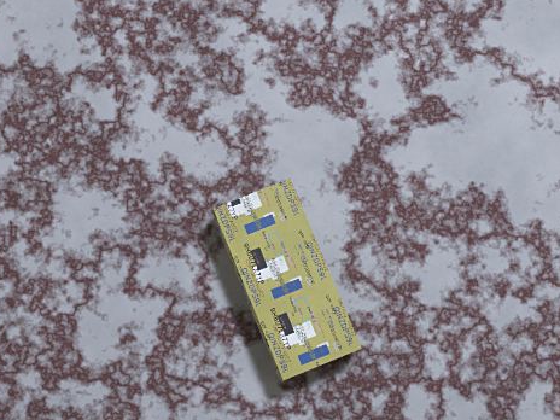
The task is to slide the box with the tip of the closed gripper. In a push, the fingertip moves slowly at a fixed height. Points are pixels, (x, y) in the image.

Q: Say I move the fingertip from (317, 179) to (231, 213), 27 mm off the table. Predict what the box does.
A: It slides, and turns counterclockwise by about 40° (seen from above).
